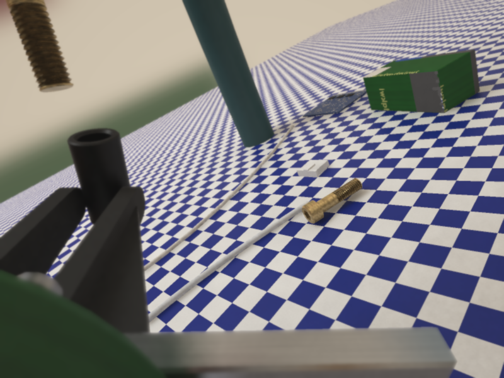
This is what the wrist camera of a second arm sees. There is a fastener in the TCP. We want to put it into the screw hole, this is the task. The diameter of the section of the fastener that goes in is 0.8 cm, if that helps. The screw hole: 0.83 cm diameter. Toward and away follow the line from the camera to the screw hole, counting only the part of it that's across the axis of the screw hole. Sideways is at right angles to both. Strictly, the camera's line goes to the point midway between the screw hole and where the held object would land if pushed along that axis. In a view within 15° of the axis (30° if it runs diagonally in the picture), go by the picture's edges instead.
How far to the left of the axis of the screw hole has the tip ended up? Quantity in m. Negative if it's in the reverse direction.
+0.0054
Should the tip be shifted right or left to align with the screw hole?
Right
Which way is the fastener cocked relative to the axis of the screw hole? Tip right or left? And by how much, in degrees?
Right, 4°
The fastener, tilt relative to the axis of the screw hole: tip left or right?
Right
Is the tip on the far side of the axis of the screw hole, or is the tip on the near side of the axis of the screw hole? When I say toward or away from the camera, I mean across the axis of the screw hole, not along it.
Far side
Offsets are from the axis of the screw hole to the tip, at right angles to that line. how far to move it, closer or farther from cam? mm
closer, 5.4 mm
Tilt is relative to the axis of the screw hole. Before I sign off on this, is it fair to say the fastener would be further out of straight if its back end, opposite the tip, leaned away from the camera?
Yes
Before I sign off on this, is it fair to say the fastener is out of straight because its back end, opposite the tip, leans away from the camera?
Yes
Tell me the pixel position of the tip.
(57, 88)
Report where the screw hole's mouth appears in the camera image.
(93, 135)
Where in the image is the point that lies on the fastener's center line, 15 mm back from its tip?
(34, 24)
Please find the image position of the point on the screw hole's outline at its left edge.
(76, 138)
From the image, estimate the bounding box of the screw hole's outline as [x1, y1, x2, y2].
[76, 130, 110, 141]
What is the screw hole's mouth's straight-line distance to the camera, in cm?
9.6 cm
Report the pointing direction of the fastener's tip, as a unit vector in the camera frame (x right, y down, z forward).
[0.22, 0.94, 0.24]
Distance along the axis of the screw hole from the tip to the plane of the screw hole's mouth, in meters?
0.0115 m
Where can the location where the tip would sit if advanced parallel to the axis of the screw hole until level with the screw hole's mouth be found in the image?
(69, 132)
